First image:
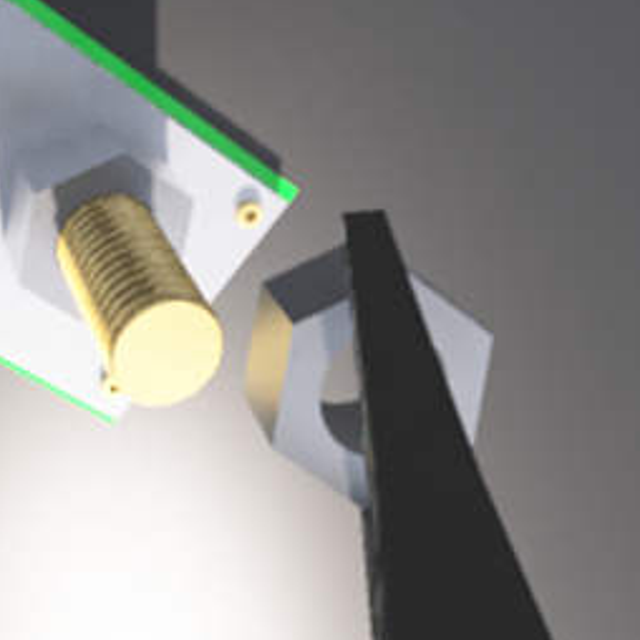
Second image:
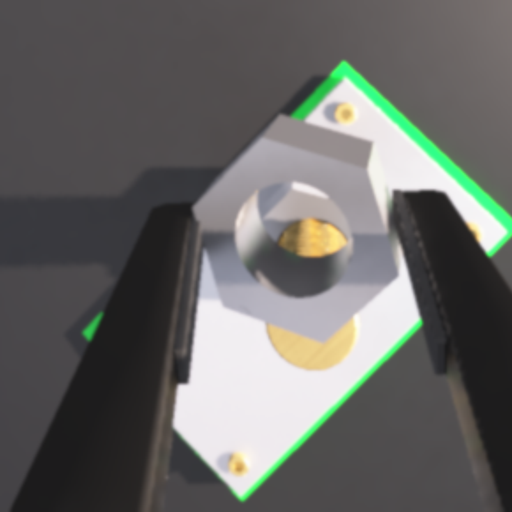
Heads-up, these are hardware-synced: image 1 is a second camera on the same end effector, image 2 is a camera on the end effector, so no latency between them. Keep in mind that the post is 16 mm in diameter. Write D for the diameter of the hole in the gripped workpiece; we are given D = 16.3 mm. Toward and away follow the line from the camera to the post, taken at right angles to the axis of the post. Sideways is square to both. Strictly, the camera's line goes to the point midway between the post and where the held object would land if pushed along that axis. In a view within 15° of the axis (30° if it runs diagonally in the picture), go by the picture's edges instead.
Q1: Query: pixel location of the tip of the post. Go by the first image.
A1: (168, 353)
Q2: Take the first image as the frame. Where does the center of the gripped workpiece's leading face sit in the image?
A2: (345, 342)
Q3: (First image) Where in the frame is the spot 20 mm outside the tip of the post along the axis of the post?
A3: (219, 449)
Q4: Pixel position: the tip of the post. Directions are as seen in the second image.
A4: (311, 325)
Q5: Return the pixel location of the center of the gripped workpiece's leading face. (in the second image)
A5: (307, 205)
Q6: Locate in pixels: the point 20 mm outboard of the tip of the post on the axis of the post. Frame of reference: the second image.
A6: (310, 389)
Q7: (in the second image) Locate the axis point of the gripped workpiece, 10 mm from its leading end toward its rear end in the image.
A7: (297, 230)
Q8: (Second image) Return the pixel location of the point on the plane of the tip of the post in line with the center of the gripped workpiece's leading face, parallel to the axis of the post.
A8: (308, 192)
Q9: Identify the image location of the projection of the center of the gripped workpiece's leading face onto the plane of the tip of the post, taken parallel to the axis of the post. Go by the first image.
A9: (321, 313)
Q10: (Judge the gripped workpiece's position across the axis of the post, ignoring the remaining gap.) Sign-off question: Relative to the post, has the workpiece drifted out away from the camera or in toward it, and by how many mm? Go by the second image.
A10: In toward the camera, 21.7 mm
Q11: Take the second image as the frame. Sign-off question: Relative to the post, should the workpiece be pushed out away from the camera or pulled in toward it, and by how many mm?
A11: Out away from the camera, 21.7 mm
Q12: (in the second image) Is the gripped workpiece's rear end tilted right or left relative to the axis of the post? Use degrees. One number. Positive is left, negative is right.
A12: 8
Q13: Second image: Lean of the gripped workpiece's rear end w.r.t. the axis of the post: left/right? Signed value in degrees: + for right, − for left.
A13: -8
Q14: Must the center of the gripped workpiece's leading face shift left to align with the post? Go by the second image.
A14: no
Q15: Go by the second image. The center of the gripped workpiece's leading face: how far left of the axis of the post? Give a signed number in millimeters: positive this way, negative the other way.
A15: 1.2
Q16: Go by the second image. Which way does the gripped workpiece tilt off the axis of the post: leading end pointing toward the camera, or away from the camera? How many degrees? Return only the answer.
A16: toward, 5°
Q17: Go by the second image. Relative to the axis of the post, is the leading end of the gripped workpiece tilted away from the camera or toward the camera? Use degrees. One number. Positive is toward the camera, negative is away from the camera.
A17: 5
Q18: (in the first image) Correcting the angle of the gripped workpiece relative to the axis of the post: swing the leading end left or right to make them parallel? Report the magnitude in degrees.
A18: left, 1°
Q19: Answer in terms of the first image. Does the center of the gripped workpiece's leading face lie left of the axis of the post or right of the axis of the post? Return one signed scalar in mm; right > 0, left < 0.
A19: 19.5
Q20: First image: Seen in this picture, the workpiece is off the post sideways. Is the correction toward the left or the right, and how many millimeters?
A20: Toward the left, 19.5 mm
